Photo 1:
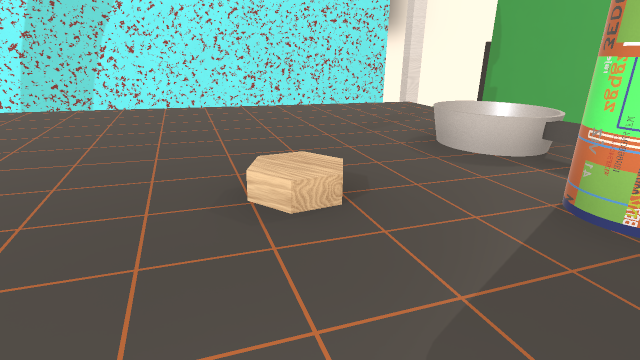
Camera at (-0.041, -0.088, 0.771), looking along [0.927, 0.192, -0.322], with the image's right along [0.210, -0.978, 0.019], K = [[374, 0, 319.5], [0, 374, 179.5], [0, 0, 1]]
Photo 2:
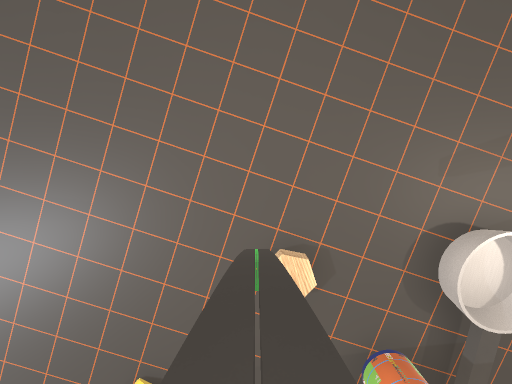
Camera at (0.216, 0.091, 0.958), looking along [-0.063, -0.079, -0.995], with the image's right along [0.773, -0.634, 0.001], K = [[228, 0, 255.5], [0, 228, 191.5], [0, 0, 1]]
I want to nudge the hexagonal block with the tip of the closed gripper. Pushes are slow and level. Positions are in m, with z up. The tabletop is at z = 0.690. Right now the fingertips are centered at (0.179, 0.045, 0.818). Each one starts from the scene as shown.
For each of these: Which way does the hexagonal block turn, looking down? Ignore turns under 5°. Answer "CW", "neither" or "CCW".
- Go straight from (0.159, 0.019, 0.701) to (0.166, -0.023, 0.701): neither
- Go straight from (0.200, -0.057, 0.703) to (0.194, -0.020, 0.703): CCW
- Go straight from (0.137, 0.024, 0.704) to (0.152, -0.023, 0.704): CCW
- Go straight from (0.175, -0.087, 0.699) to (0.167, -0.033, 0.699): neither
